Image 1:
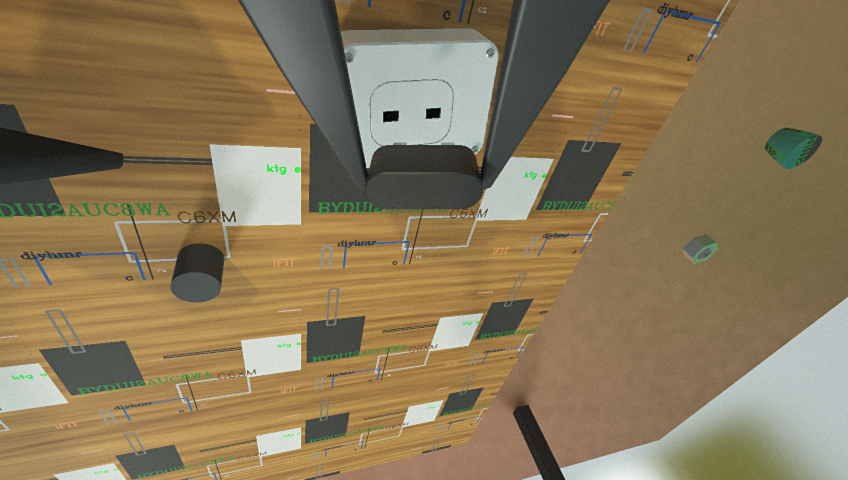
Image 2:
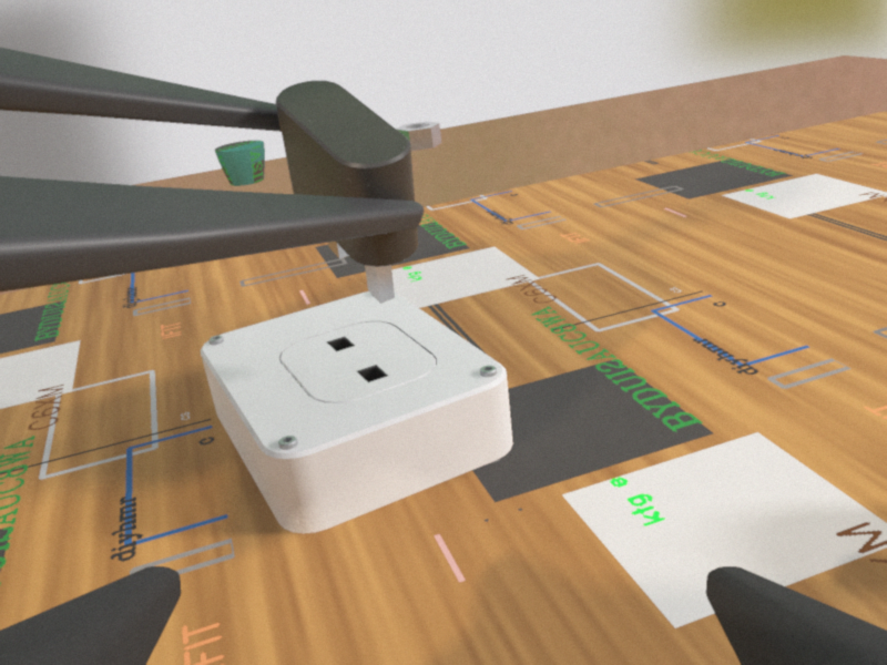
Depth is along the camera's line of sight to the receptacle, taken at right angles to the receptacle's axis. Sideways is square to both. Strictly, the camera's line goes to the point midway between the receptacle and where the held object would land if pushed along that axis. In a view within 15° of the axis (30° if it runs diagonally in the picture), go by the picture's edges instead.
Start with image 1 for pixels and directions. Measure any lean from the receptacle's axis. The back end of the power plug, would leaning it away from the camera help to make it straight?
Yes
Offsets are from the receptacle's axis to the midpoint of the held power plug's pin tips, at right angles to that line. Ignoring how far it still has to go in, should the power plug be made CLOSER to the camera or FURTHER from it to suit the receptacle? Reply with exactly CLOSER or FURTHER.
CLOSER
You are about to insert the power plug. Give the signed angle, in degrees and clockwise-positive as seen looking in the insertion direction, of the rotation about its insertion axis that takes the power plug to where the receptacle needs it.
+3°
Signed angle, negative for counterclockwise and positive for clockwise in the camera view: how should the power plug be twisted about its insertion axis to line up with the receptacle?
3°
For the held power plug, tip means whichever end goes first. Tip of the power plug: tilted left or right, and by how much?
Right by 12°
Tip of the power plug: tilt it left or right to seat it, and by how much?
Left by 12°
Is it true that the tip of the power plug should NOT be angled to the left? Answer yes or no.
no
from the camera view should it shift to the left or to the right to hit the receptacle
to the right
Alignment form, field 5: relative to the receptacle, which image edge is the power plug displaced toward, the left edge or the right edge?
Left edge
